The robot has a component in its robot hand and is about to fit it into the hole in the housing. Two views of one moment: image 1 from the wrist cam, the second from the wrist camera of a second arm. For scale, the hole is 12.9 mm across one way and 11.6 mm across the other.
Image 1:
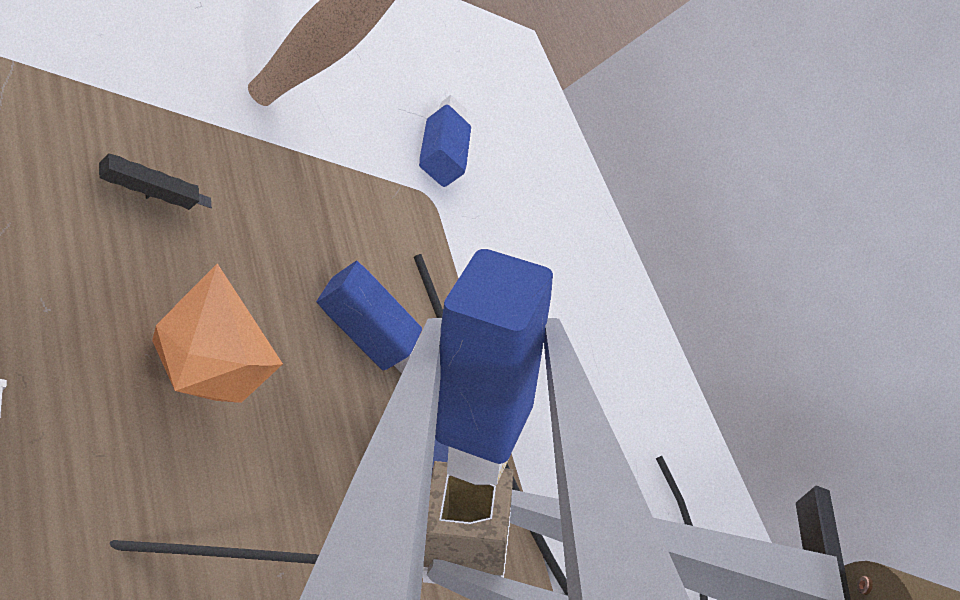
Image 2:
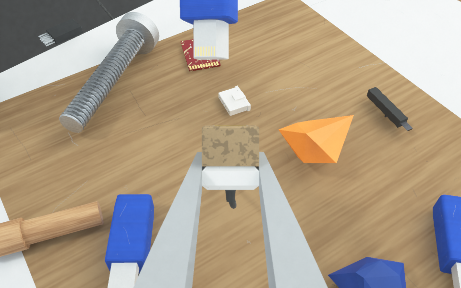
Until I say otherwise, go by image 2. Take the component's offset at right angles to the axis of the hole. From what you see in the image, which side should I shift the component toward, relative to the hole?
The right
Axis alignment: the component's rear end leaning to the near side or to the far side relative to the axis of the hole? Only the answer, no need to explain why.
Near side
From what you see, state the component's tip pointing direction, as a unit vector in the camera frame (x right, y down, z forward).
[0.00, 0.99, 0.11]
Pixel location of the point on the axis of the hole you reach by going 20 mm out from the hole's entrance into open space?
(230, 74)
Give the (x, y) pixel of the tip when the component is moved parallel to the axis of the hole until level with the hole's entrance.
(209, 126)
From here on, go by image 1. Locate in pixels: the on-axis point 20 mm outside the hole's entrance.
(469, 448)
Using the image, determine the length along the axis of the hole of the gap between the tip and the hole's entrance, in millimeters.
25.8 mm
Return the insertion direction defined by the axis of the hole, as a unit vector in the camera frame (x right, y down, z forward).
[-0.02, 0.73, 0.68]
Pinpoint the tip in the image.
(480, 462)
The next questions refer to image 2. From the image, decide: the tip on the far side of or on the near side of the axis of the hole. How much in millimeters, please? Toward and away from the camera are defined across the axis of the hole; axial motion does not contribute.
Near side, 3.2 mm
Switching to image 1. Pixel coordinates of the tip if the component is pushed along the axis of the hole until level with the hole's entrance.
(478, 529)
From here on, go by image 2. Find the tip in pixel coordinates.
(209, 58)
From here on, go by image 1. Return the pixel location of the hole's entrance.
(468, 499)
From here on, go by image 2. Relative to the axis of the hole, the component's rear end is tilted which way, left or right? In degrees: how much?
0°
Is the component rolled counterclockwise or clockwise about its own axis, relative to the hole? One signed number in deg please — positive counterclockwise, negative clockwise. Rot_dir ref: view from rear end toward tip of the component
-15
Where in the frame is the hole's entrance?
(230, 125)
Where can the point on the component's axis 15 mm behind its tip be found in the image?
(209, 18)
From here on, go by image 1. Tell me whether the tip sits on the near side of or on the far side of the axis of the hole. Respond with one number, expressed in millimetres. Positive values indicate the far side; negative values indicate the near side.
-8.3
